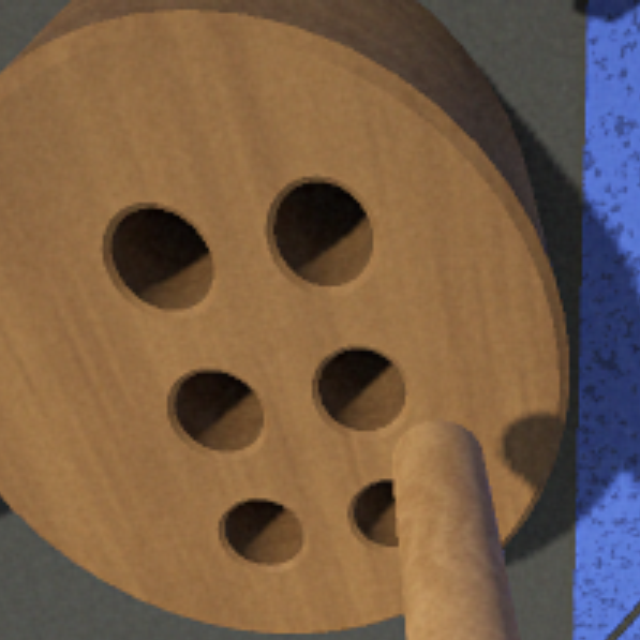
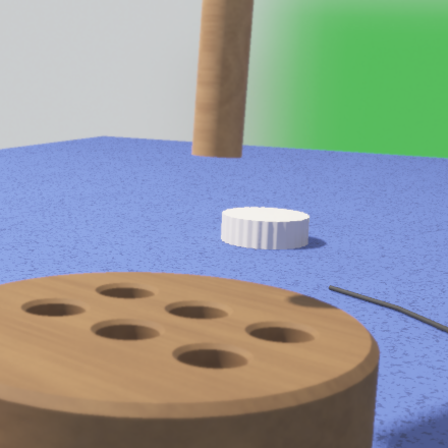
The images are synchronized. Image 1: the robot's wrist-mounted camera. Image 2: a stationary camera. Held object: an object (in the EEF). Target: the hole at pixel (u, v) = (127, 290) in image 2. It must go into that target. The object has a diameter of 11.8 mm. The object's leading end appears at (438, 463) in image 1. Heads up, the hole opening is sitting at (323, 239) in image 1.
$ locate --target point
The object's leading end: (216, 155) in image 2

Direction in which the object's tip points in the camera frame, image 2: [-0.06, 0.98, 0.17]
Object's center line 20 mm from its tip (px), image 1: (451, 557)
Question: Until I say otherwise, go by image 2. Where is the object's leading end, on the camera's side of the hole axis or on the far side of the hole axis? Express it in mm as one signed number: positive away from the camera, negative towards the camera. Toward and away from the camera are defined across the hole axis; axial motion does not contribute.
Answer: -1.8
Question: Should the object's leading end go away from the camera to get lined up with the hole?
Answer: Yes
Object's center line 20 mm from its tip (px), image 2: (223, 68)
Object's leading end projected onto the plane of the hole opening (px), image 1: (432, 342)
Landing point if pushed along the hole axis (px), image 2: (210, 295)
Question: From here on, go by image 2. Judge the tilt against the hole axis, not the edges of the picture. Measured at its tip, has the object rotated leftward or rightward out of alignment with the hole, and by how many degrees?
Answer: Leftward, 2°
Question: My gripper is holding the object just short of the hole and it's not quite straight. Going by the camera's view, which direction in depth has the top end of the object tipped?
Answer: Away from the camera
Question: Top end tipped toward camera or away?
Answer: away
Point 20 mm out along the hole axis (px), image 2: (129, 209)
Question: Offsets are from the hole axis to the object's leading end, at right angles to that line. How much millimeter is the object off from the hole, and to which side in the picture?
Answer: 20.3 mm to the right
